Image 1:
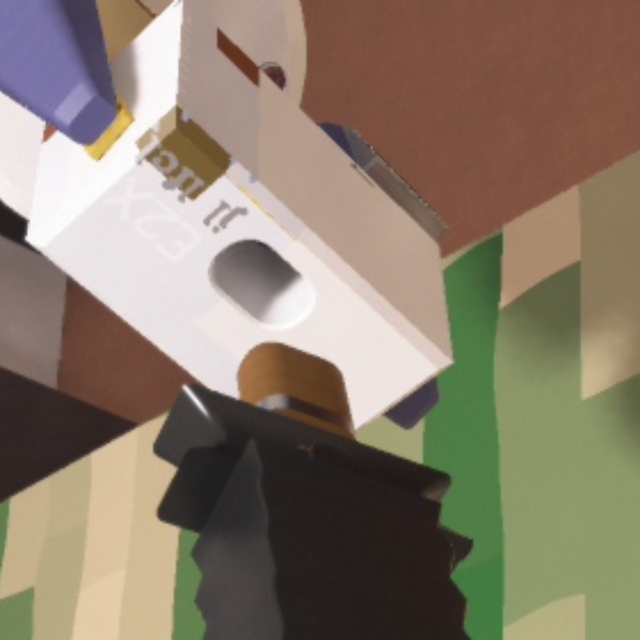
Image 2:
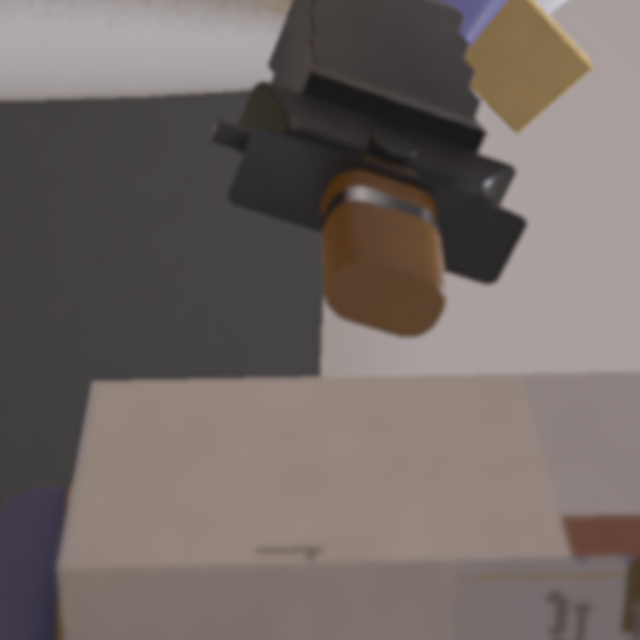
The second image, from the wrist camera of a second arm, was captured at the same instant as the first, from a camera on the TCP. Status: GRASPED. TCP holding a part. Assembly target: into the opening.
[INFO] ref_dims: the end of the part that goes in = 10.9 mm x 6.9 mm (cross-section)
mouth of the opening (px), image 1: [262, 285]
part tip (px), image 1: [290, 377]
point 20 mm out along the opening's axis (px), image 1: [262, 401]
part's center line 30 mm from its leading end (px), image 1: [321, 561]
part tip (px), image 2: [385, 300]
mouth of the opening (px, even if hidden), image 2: [400, 457]
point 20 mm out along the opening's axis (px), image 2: [384, 338]
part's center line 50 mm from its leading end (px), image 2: [366, 51]
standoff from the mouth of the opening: 20 mm
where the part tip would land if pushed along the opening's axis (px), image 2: [401, 414]
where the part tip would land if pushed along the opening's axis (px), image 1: [288, 264]

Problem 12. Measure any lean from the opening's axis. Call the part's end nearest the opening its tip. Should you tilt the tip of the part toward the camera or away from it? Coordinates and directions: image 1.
toward

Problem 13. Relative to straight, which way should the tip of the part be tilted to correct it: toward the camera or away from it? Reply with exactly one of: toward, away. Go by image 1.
toward

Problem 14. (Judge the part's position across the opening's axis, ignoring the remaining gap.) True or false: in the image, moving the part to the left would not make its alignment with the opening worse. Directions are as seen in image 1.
True

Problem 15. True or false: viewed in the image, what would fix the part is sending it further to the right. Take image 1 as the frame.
False

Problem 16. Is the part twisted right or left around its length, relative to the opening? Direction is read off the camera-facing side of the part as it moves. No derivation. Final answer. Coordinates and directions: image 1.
left

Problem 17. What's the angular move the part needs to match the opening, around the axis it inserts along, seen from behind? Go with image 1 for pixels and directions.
21 degrees clockwise

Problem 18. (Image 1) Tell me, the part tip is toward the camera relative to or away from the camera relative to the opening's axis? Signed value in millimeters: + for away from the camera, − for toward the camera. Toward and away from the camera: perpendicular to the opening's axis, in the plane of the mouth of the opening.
-3

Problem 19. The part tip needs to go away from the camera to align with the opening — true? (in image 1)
yes

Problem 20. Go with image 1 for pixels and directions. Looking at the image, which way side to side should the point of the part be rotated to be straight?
Right

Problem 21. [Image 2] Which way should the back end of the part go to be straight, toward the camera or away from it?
Away from the camera, by 7°.
